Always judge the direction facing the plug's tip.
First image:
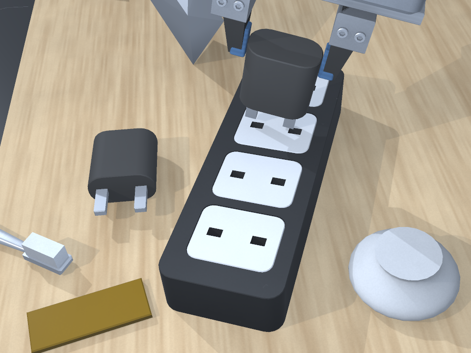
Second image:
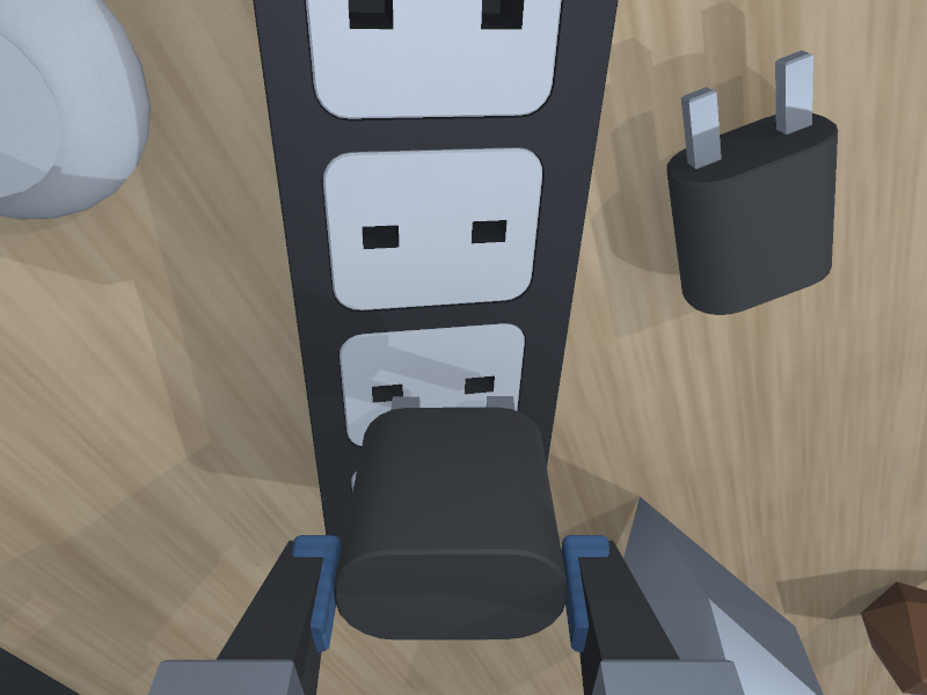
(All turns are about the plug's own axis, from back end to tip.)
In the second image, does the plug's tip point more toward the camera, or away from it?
away
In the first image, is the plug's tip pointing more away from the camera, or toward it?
away
